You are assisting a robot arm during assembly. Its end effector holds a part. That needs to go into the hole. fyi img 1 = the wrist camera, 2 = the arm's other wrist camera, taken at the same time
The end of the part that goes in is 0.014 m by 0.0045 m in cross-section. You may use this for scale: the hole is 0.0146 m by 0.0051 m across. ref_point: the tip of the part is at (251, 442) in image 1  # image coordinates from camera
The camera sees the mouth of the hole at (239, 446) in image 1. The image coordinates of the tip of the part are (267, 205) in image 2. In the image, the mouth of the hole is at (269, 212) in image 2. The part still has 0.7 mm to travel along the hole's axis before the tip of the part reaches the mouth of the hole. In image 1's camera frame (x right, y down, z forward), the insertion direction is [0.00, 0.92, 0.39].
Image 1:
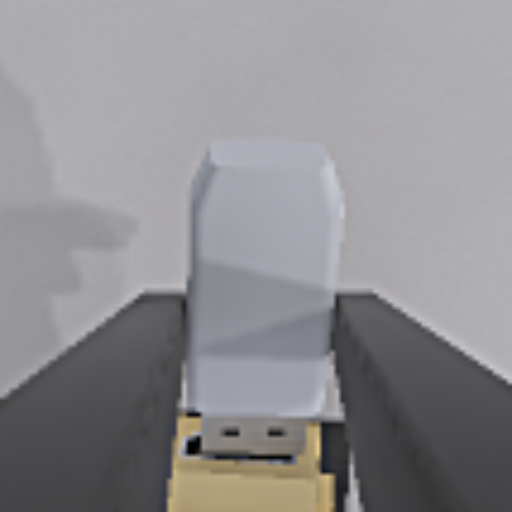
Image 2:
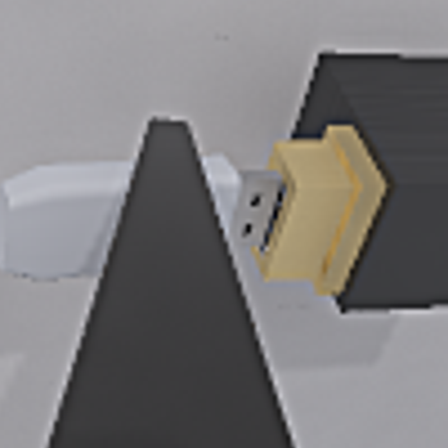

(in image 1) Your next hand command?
Swing the part's tail end 2° left and 9° farther from the camera, pivoting on its tip. Roll it 6° clockwise, as seen from its tail end. Move the part 1.6 mm left. Then slide it straight in.
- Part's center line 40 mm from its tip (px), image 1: (266, 200)
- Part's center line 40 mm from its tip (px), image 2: (41, 223)
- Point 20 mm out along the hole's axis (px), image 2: (156, 214)
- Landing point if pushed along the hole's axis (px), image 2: (271, 205)
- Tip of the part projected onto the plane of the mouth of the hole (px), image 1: (251, 446)
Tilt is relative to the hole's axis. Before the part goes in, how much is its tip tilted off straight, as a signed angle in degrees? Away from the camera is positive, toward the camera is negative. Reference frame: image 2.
+8°
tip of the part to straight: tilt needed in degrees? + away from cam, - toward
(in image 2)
-8°
